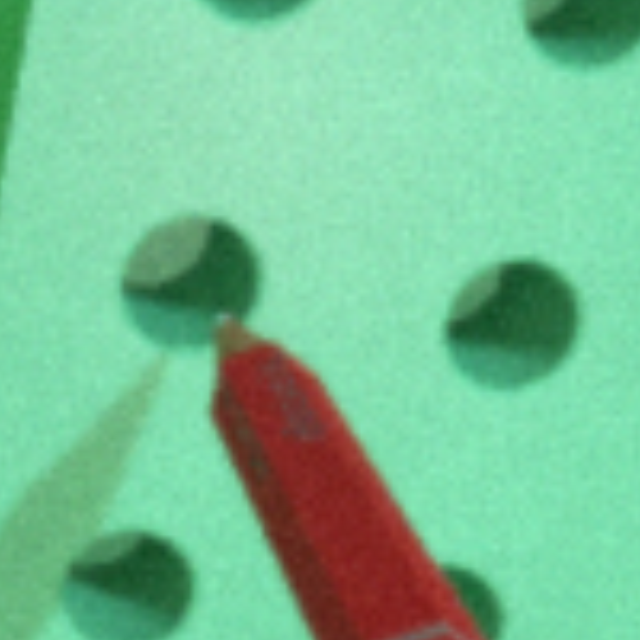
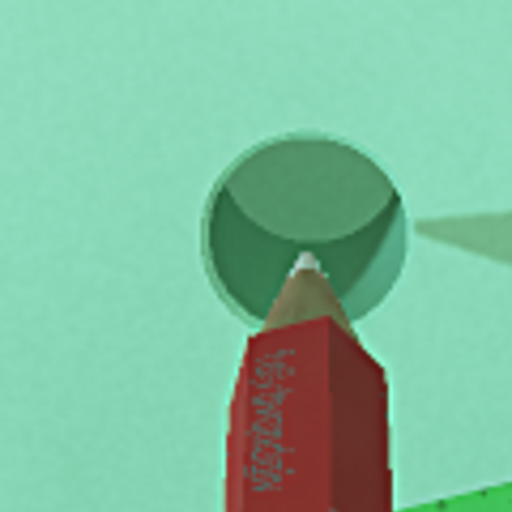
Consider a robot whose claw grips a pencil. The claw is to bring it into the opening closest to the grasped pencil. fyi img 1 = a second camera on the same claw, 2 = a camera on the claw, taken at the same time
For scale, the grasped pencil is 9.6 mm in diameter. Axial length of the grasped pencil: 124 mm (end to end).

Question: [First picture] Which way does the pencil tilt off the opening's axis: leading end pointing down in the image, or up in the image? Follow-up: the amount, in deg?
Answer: down, 1°
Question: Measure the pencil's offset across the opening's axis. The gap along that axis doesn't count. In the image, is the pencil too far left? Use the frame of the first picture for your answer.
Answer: No
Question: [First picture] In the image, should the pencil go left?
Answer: Yes
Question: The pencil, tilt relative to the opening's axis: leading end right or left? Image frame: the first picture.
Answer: right
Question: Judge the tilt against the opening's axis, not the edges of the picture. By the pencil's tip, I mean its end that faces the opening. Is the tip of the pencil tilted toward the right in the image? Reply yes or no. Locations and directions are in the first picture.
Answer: yes
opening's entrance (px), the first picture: [191, 286]
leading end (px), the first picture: [221, 318]
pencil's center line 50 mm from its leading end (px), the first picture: [331, 520]
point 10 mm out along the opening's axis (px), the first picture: [213, 317]
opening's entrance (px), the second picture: [308, 238]
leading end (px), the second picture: [307, 259]
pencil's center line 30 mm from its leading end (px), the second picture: [307, 444]
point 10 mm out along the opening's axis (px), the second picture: [306, 283]
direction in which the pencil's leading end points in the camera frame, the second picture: [0.00, -0.51, 0.86]
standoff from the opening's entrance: 0.0086 m
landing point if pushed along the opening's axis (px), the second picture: [308, 222]
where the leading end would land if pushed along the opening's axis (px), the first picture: [201, 290]
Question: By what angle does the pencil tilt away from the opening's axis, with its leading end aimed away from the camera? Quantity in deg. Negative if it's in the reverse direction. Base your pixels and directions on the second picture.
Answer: -4
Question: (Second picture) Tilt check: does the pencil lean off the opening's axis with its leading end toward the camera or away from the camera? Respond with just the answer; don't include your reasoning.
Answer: toward
